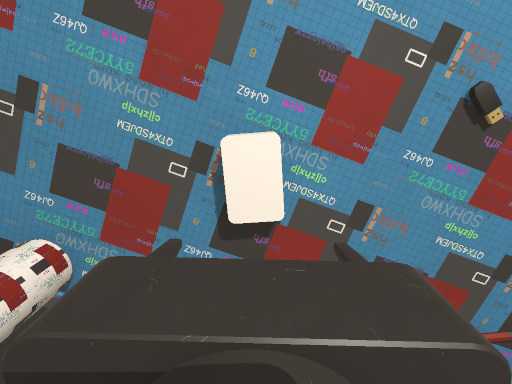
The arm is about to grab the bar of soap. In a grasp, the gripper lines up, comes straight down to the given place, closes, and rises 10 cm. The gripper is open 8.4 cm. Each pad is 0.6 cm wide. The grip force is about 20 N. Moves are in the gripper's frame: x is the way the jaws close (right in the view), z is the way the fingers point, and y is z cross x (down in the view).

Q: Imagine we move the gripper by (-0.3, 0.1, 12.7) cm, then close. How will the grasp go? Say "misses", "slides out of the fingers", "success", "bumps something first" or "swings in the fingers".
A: success

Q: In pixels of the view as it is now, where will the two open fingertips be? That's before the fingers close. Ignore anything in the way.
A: (212, 188) and (298, 190)

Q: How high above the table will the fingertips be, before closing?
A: 1.9 cm

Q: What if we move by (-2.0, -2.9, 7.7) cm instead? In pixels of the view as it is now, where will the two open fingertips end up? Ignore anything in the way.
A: (180, 166) and (287, 168)

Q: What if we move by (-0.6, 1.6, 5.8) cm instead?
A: (194, 229) and (304, 232)

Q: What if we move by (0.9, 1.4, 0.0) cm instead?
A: (199, 266) and (348, 270)

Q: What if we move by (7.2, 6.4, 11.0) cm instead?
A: (288, 256) and (373, 258)

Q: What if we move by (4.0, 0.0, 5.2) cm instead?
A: (254, 213) and (370, 216)

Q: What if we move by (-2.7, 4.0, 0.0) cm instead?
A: (139, 303) and (280, 307)

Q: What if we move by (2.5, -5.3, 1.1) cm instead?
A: (228, 145) and (383, 149)

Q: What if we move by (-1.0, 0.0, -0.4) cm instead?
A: (161, 245) and (316, 249)
